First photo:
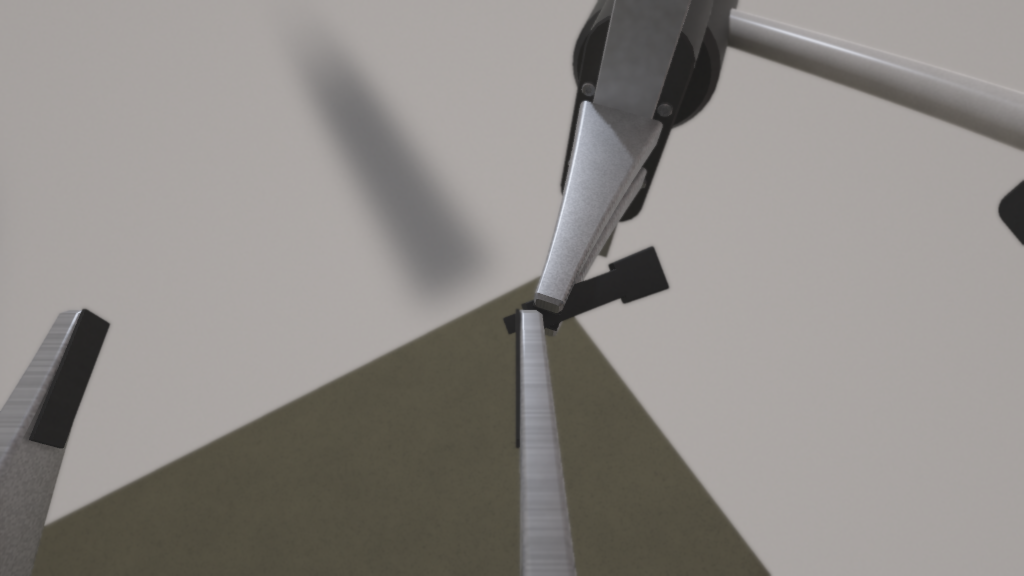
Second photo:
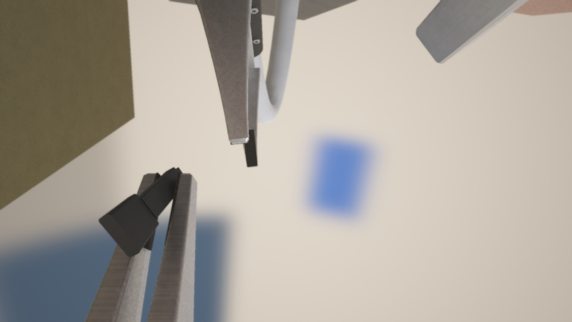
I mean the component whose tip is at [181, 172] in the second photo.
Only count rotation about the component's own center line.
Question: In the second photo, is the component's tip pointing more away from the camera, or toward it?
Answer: away
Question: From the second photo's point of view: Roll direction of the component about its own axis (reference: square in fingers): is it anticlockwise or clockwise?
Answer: anticlockwise
